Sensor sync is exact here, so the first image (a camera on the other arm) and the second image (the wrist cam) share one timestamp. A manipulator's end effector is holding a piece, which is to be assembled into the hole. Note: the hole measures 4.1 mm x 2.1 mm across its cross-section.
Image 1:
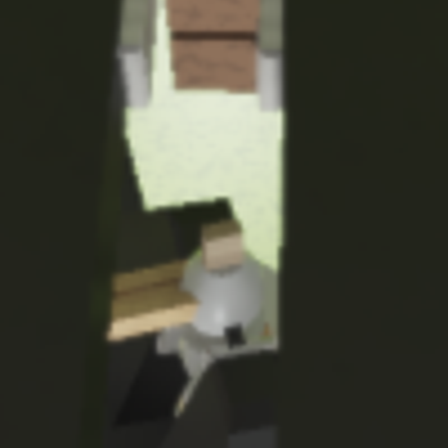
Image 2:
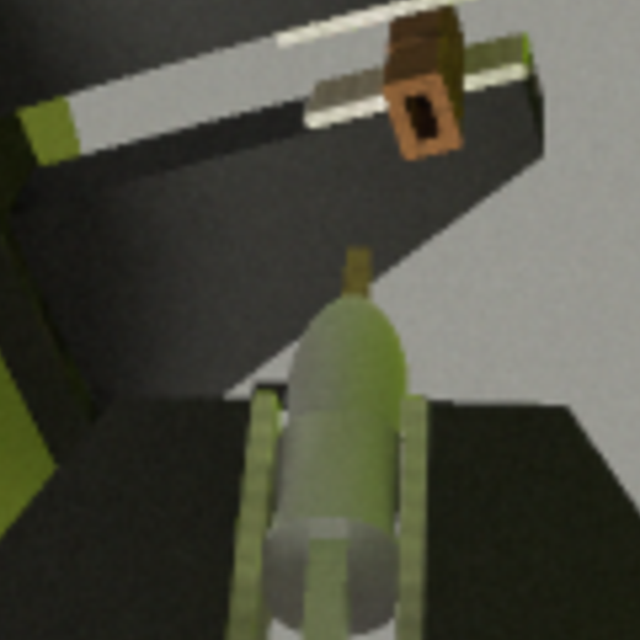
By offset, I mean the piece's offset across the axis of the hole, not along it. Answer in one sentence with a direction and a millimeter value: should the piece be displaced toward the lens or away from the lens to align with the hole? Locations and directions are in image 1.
It should be displaced 3.8 mm away from the lens.
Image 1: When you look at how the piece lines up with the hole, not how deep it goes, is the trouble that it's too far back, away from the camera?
No
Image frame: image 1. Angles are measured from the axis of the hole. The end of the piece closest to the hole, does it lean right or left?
It leans right.
